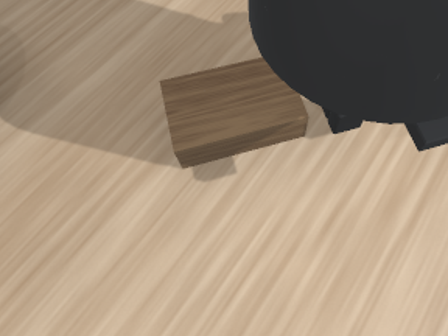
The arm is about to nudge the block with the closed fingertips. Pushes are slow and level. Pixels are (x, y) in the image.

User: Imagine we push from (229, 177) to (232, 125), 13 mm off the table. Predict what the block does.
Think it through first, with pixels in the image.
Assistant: In the image, it goes mostly up.
The center of mass is at (234, 109). Projected to the push's height, it's at (233, 105).
The push's line passes through the center of mass.
Pushing up, through the center of mass, slides it with almost no turn.
Answer: It slides along with almost no turn.
